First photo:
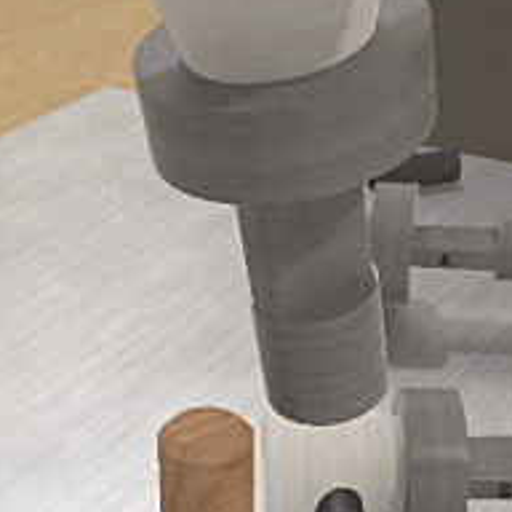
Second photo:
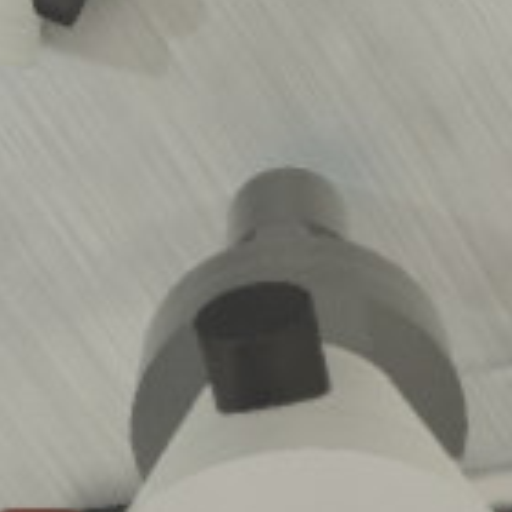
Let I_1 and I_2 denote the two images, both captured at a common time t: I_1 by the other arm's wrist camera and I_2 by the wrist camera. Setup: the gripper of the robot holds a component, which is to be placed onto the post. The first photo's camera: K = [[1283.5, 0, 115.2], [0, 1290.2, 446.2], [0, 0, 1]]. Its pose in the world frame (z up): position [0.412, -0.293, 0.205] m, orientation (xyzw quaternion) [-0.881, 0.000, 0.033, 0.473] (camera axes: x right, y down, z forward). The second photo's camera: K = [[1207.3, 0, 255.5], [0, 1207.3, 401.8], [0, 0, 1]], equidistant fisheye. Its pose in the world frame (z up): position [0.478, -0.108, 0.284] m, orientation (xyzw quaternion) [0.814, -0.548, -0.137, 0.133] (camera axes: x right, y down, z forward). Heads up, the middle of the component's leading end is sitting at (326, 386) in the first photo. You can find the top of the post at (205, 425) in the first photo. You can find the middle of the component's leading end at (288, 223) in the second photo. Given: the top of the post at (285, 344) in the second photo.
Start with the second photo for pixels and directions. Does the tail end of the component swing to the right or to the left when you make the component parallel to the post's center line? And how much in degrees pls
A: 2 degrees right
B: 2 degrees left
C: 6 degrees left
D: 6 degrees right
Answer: C

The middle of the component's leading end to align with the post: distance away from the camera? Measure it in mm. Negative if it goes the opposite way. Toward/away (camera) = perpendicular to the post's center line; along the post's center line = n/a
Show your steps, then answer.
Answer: The second photo: leading end at (288, 223), post at (285, 344)
The first photo: leading end at (326, 386), post at (205, 425)
Let g be the gap along the axis, d the offset away from the second photo's camera, and s the offset to the right in the second photo
s ≈ -3.2 mm
In the second photo it looks -19.0 mm out along the axis: 0.33 g + 0.94 d + 0.02 s = -19.0
In the first photo it looks 5.8 mm out along the axis: 0.84 g - 0.11 d - 0.53 s = 5.8
Solving: g = 2.1 mm, d = -20.9 mm
=> 20.9

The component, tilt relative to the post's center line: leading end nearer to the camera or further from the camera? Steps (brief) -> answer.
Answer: If it were straight, the component would be seen about 13° from end-on
It's seen about 24° from end-on
Its tail end leans 24 - 13 = 11° further from the camera, so its leading end points nearer to the camera
=> nearer
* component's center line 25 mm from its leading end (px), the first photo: (308, 256)
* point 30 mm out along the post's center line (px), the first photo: (201, 250)
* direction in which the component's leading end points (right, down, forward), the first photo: [0.21, 0.73, 0.65]
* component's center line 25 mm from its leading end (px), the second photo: (292, 297)
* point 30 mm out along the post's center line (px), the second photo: (273, 412)
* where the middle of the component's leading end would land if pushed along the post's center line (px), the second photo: (288, 220)
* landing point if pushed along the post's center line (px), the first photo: (326, 397)

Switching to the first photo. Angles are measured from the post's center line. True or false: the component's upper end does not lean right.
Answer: true

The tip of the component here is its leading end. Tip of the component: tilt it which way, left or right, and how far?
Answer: 8° to the left
